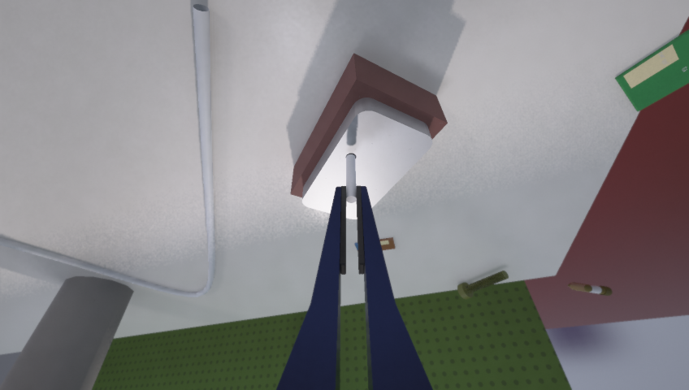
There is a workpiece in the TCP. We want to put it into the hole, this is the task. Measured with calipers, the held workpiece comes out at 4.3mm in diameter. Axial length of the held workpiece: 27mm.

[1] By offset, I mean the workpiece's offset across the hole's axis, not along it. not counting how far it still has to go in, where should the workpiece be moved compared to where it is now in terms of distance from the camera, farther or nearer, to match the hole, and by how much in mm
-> farther, 3.3 mm
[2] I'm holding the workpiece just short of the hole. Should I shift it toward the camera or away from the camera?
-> I should shift it away from the camera.
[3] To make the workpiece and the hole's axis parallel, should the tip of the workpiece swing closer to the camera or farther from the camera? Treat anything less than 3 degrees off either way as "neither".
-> closer
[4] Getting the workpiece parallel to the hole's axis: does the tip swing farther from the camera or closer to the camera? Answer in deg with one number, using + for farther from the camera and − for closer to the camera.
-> -4.7
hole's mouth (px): x=351, y=157
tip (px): x=350, y=157
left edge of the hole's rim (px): x=345, y=157
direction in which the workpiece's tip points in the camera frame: [0.01, -0.72, 0.69]
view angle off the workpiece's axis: 38.9 degrees
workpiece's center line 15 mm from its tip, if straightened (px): x=352, y=181
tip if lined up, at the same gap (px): x=351, y=162
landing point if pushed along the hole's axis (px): x=350, y=152
